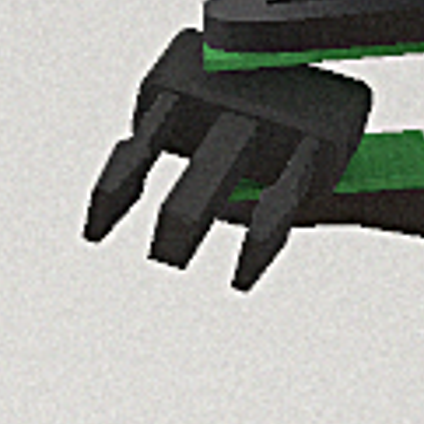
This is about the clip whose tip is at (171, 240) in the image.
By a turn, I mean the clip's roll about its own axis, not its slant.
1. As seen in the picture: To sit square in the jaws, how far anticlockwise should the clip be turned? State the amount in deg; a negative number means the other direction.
+18
